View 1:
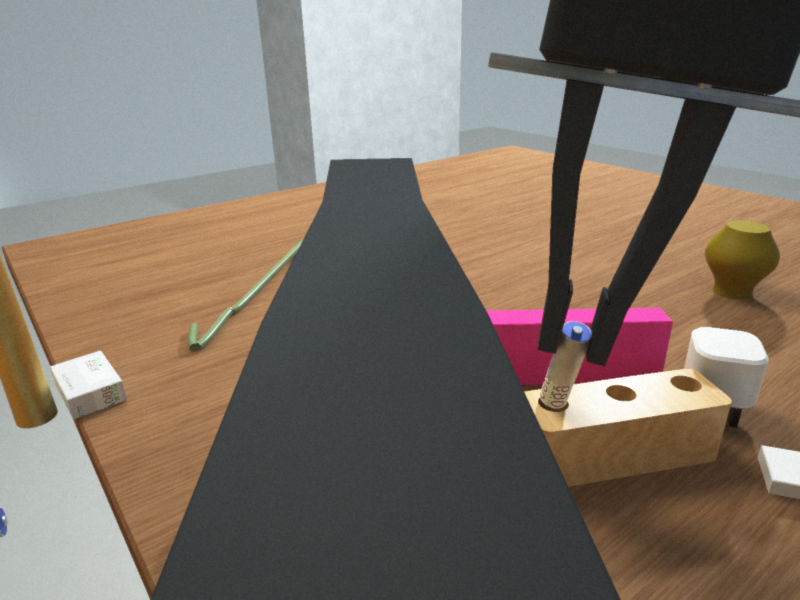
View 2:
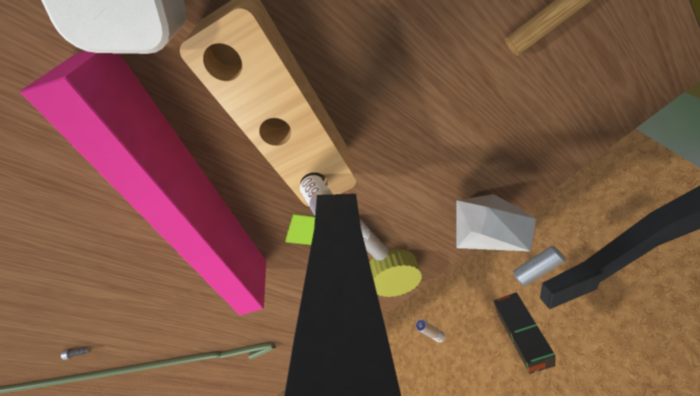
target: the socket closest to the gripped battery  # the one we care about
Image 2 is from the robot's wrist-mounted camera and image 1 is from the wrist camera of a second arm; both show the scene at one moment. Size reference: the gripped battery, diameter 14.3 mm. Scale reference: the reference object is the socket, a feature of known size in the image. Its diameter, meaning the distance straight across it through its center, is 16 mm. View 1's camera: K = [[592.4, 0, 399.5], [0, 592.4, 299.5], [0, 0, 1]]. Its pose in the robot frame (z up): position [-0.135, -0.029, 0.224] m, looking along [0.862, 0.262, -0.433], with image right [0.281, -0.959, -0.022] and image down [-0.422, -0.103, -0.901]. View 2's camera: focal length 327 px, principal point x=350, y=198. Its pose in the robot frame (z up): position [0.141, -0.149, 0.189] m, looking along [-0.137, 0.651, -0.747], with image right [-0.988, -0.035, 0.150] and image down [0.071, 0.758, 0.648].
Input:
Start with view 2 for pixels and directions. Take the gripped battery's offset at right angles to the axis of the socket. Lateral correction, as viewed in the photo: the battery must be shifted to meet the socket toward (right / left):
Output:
Right

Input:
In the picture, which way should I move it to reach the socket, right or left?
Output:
right

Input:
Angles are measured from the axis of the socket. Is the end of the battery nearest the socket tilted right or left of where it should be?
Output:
left

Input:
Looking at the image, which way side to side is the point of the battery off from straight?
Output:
Left

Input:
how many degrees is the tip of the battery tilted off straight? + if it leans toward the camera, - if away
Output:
-8°

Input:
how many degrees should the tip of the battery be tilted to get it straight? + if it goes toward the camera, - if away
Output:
+8°
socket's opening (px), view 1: x=553, y=402
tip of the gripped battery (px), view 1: x=553, y=398
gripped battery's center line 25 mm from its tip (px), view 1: x=564, y=366
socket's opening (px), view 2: x=314, y=183
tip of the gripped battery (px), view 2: x=311, y=186
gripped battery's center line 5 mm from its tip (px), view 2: x=314, y=190
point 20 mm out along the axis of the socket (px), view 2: x=316, y=206
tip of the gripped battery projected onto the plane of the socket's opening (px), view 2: x=311, y=183
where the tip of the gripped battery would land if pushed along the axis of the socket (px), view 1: x=552, y=401
